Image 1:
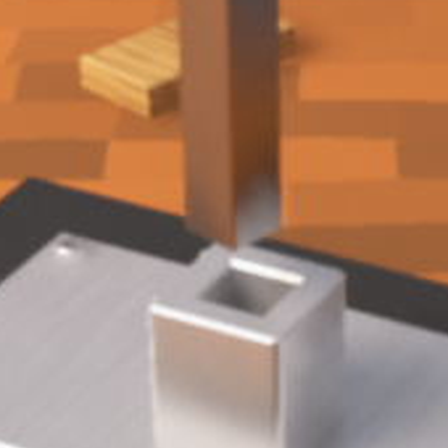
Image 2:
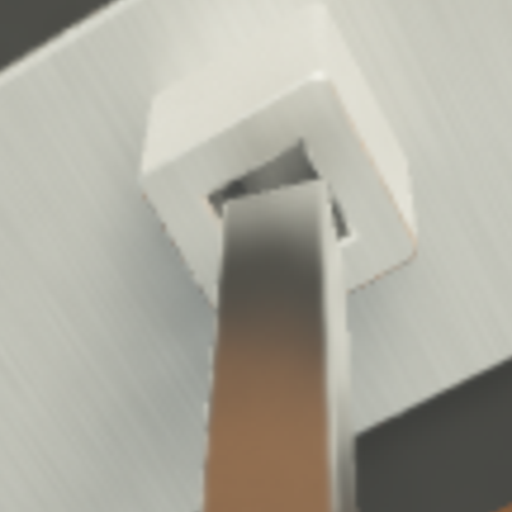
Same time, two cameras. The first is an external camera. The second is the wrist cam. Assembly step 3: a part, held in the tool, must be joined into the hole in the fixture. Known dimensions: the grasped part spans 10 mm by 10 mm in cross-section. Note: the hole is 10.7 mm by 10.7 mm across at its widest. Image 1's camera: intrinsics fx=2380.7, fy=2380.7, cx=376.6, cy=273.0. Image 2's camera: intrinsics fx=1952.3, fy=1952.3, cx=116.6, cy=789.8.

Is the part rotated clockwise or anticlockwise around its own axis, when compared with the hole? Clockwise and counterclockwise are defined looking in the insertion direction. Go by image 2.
clockwise

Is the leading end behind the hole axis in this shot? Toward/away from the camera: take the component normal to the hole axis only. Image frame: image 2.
no

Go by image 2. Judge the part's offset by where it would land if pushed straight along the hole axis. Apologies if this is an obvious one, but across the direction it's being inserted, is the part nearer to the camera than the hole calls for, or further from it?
nearer

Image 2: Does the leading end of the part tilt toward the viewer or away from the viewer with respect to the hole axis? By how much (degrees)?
0 degrees
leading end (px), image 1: (233, 226)
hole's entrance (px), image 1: (247, 288)
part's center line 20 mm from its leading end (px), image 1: (230, 99)
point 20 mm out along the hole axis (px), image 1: (244, 165)
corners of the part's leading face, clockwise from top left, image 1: (183, 227), (234, 202), (284, 226), (233, 252)
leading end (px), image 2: (283, 240)
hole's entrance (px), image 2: (278, 217)
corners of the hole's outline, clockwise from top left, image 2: (205, 198), (300, 144), (351, 236), (257, 287)
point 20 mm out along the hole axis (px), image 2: (277, 297)
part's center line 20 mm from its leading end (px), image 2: (283, 326)
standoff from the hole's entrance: 10 mm
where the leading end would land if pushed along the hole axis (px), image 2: (284, 200)
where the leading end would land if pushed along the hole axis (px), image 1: (235, 290)
